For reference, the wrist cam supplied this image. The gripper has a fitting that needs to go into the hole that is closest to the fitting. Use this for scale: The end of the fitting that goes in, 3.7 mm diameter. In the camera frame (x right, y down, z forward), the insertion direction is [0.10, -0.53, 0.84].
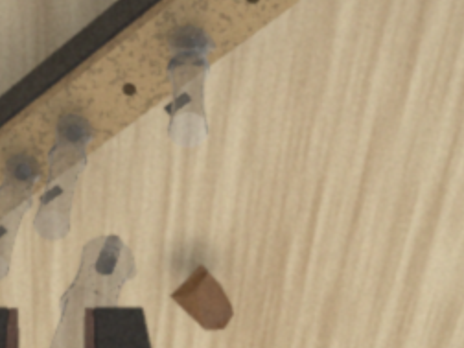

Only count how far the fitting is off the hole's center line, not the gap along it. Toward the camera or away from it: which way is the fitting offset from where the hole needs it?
Toward
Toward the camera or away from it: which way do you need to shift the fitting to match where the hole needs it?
Away
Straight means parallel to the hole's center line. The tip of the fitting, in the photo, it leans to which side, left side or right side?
right
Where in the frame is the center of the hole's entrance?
(129, 89)
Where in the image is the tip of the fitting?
(114, 242)
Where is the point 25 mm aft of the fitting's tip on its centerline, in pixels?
(82, 324)
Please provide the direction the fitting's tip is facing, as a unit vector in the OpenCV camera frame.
[0.25, -0.51, 0.82]
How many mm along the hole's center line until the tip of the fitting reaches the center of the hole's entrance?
69.3 mm
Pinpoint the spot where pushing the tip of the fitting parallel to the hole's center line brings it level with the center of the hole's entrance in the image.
(134, 87)
